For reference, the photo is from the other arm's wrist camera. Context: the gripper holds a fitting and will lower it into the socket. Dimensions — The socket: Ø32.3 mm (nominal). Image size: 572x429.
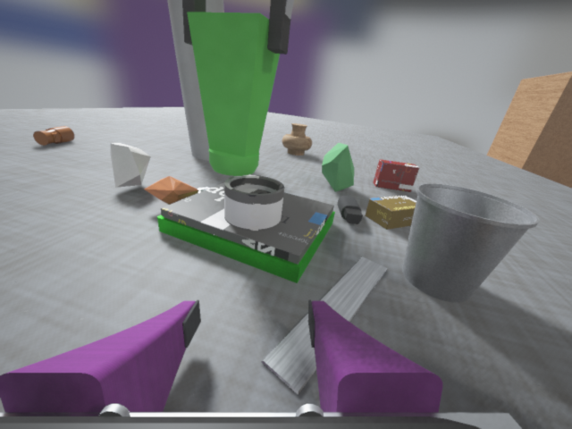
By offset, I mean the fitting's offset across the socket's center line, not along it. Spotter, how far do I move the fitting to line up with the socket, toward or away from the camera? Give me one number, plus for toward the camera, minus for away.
+8 mm
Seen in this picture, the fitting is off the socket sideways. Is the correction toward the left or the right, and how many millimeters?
Toward the right, 14 mm
